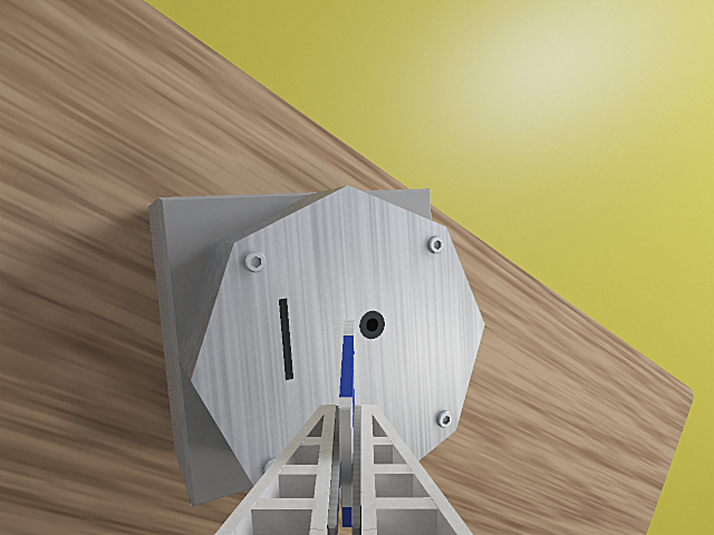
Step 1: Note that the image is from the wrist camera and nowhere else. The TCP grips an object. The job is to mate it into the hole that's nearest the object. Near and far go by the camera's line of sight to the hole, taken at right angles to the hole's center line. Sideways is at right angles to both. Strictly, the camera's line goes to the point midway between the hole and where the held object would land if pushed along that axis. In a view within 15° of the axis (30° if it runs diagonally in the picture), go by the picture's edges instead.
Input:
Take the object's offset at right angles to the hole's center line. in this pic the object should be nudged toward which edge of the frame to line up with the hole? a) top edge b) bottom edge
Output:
b

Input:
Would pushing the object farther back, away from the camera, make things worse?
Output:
Yes

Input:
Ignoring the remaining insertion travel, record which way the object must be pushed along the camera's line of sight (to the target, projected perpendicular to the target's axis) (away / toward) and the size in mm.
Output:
Toward, 1 mm

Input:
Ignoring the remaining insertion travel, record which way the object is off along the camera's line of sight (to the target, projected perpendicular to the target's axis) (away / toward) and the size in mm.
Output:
Away, 1 mm

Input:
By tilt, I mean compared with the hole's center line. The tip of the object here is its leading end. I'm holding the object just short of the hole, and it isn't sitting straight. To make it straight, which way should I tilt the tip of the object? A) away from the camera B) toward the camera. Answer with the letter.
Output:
B

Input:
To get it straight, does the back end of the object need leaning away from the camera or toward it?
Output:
Away from the camera

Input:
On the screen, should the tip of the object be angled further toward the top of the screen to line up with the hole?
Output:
No

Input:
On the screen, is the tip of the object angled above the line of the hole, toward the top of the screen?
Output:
Yes

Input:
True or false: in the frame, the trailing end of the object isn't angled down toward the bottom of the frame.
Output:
False
